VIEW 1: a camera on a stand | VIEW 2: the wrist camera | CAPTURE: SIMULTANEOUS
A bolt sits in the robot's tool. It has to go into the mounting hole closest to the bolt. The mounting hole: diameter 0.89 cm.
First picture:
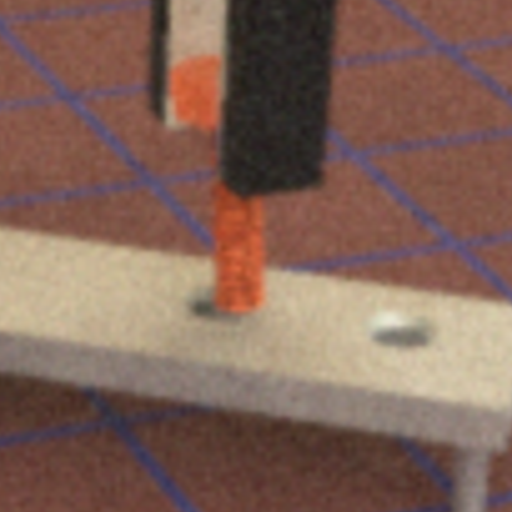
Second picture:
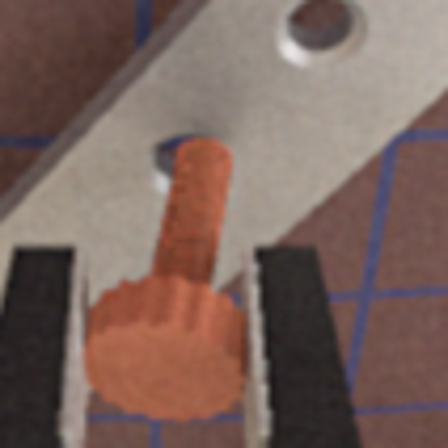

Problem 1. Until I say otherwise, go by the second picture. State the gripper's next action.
Swing the bolt's rear end 9 deg right, pivoting on its leading end. Shift the bolt 2.9 mm left and 2.3 mm farther from the camera. Then push it straight in.
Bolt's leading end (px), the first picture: (240, 303)
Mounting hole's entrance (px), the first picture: (218, 302)
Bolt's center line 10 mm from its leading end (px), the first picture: (238, 242)
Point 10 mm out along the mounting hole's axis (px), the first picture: (221, 244)
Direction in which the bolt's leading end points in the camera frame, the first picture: [0.04, 0.99, 0.16]
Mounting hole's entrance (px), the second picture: (184, 166)
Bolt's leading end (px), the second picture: (205, 157)
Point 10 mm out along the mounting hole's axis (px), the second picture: (186, 215)
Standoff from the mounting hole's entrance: 0.7 mm
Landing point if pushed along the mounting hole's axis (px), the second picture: (205, 153)
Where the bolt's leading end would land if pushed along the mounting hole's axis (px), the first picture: (239, 308)
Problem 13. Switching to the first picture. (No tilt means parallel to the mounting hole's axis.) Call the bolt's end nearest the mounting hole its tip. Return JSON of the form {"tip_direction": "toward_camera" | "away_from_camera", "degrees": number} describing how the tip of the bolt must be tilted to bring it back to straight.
{"tip_direction": "away_from_camera", "degrees": 8}
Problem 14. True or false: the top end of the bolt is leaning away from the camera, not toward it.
True
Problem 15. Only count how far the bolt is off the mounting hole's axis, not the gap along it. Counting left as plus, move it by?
3.3 mm
